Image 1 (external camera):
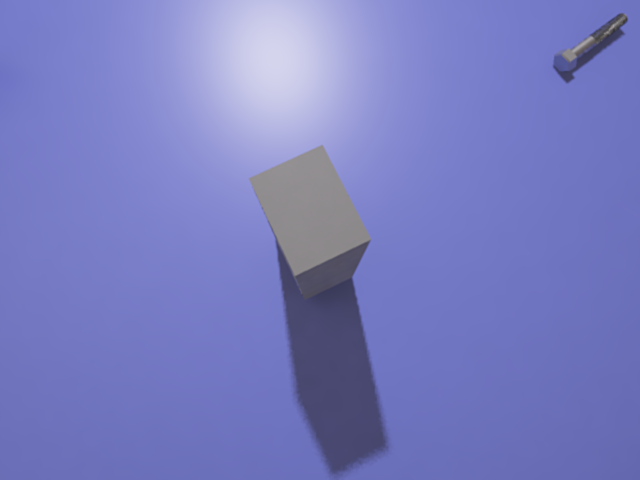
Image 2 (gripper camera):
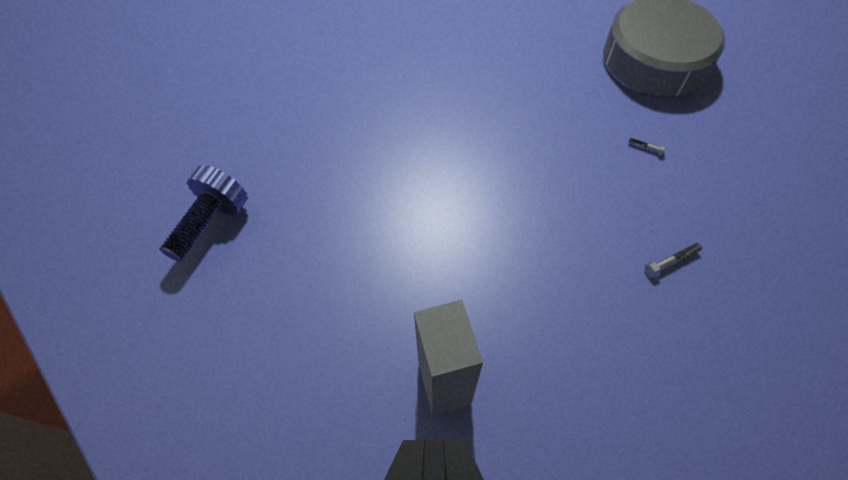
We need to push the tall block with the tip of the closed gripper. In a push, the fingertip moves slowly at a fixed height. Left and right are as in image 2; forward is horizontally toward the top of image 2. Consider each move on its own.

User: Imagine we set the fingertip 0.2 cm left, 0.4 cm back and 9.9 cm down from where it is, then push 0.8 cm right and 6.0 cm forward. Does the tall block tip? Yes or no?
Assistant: Yes

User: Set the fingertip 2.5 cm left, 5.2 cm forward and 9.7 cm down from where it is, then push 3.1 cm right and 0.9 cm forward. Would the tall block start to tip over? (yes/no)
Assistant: yes
